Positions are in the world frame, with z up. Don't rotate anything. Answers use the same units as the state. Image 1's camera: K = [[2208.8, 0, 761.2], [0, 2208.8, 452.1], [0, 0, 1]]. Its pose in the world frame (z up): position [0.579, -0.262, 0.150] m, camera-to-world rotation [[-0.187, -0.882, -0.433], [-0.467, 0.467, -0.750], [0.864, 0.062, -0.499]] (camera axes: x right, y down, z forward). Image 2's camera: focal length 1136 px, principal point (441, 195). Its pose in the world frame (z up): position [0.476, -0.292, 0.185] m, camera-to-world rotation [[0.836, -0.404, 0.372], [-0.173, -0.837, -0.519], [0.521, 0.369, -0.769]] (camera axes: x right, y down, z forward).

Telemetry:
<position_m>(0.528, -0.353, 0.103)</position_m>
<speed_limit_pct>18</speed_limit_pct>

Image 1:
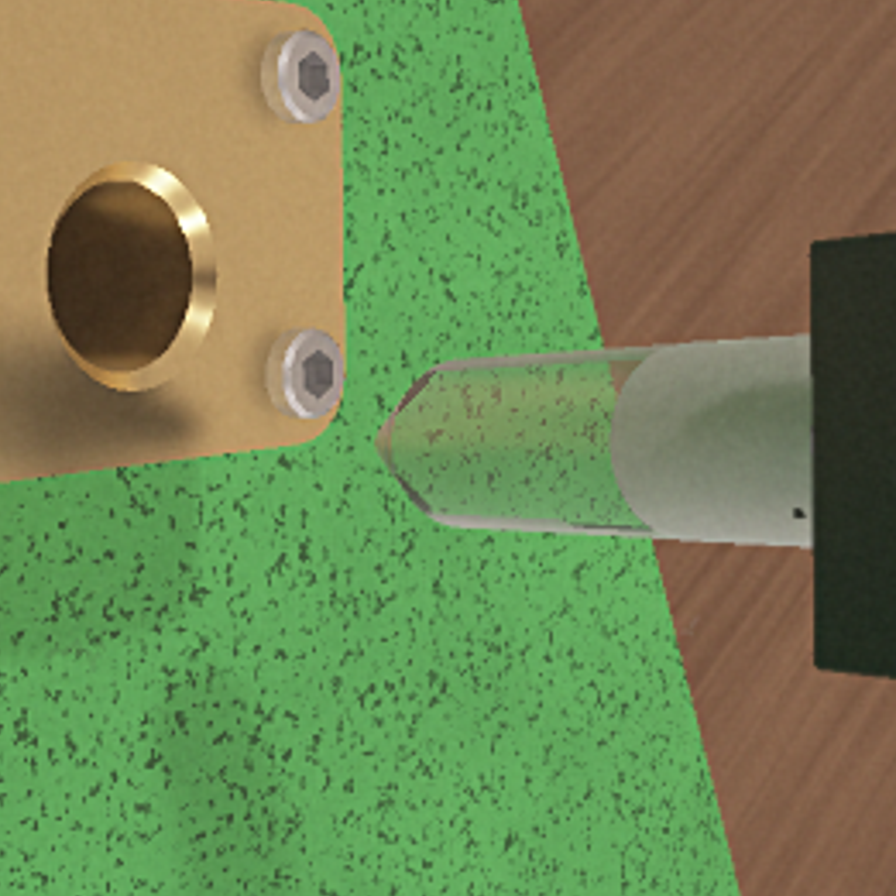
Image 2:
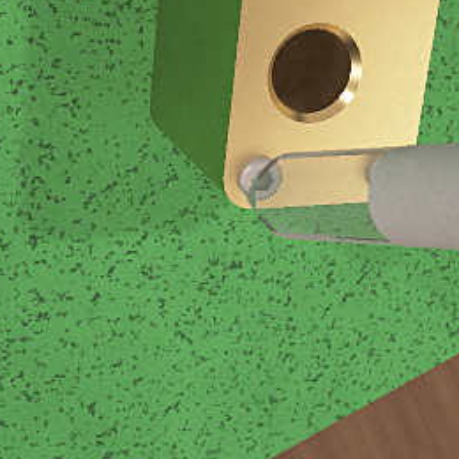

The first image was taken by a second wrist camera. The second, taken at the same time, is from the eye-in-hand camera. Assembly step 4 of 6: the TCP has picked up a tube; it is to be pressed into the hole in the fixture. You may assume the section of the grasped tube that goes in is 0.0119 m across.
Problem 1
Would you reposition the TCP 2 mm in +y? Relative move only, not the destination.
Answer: (0.000, 0.002, 0.000)

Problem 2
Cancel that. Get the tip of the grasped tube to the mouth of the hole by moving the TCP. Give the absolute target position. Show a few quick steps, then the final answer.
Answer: Now at (0.528, -0.353, 0.103)
Move by (0.017, 0.009, -0.010)
x: 0.528 + 0.017 = 0.545
y: -0.353 + 0.009 = -0.344
z: 0.103 - 0.010 = 0.093
=> (0.545, -0.344, 0.093)
